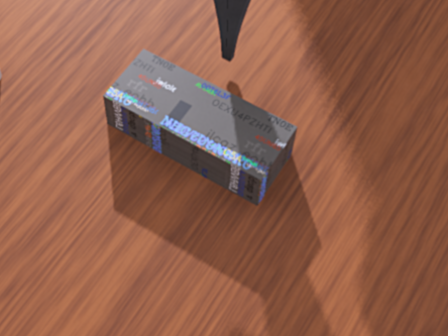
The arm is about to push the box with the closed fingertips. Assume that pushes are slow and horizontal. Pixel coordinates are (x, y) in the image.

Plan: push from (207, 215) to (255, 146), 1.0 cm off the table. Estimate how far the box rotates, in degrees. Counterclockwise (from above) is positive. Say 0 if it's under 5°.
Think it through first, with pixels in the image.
In the image, it goes mostly up.
The center of mass is at (198, 125). Projected to the push's height, it's at (198, 130).
The push's line passes right of the center of mass.
Pushing up, right of the center of mass, turns it counterclockwise.
Answer: 26
